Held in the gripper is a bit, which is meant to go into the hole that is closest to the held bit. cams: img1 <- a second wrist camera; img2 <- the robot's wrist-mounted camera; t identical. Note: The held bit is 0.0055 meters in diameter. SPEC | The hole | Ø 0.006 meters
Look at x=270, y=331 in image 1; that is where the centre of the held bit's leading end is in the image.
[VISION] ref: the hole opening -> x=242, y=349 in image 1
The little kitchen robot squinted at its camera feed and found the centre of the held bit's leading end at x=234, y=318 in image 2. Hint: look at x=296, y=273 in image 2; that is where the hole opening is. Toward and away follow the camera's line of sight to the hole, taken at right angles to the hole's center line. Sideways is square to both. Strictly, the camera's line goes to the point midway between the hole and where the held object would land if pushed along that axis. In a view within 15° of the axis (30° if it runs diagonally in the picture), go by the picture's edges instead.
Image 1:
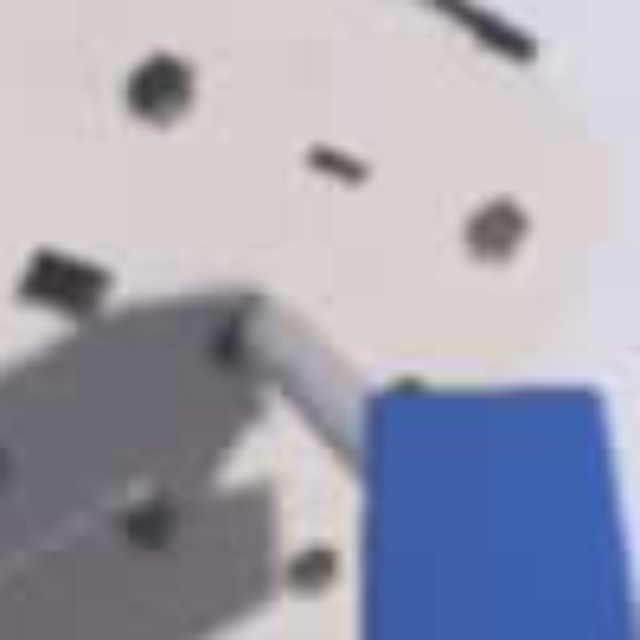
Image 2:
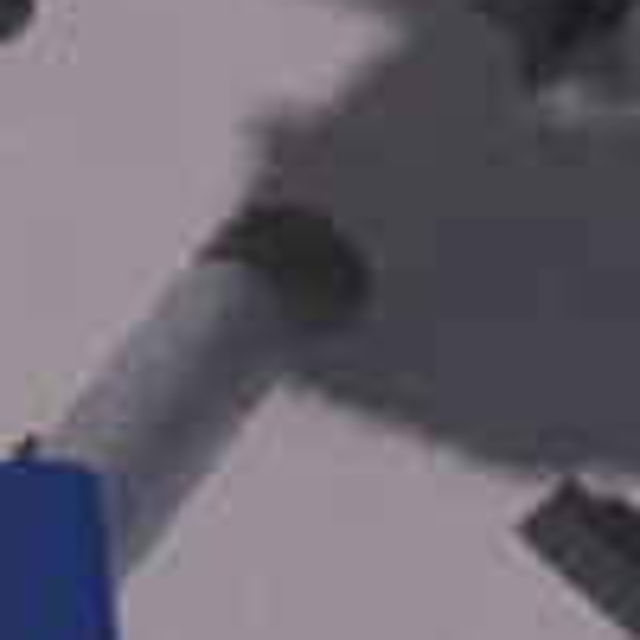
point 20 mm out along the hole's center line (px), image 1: x=356, y=464
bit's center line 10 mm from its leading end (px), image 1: x=326, y=393
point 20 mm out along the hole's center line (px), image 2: x=89, y=569
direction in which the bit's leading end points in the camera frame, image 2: [0.45, -0.56, 0.69]
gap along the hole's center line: 1.5 mm
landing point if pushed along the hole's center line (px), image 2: x=248, y=298
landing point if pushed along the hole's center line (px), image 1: x=262, y=324
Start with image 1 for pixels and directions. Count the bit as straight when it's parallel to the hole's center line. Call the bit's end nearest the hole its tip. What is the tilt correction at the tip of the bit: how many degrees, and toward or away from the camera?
3.1° away from the camera
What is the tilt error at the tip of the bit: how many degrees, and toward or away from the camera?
3.1° toward the camera
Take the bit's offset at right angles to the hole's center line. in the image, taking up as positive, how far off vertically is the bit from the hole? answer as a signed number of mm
+2.5 mm
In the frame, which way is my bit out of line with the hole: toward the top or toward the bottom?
top
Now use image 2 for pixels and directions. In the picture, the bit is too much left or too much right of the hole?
Too much left
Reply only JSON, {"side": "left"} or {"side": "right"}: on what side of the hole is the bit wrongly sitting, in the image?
{"side": "left"}
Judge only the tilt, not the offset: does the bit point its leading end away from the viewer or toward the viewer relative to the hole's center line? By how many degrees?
away, 3.3°
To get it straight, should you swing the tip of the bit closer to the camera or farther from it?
closer
